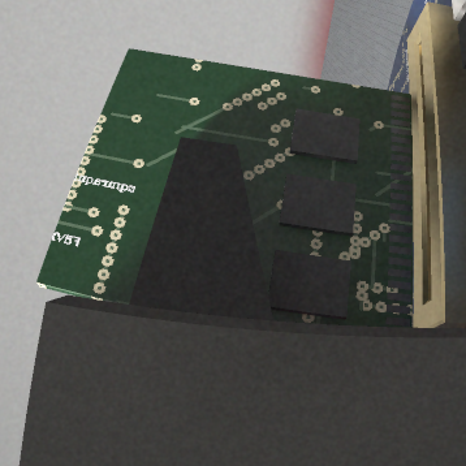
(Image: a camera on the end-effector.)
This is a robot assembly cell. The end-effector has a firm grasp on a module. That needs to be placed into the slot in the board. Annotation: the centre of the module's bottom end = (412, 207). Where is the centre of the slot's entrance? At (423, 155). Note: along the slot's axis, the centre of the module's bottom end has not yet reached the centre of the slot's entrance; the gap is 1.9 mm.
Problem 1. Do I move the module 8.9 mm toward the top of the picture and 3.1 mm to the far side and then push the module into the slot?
Not yet. Tilt the module's rear end 6 degrees to the near side, pivoting on its leading end. Twist it 9 degrees clockwise, as seen from its rear end. Then make that move, and push it straight in.
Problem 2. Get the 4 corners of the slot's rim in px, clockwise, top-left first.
(419, 36), (429, 297), (424, 300), (415, 44)
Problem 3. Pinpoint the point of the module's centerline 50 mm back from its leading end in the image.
(115, 158)
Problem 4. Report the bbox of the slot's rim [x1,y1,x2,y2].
[415, 36, 429, 300]
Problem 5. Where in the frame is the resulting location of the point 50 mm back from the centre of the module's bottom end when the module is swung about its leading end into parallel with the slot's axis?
(107, 163)
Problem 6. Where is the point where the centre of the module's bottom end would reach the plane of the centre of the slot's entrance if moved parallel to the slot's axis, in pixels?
(422, 208)
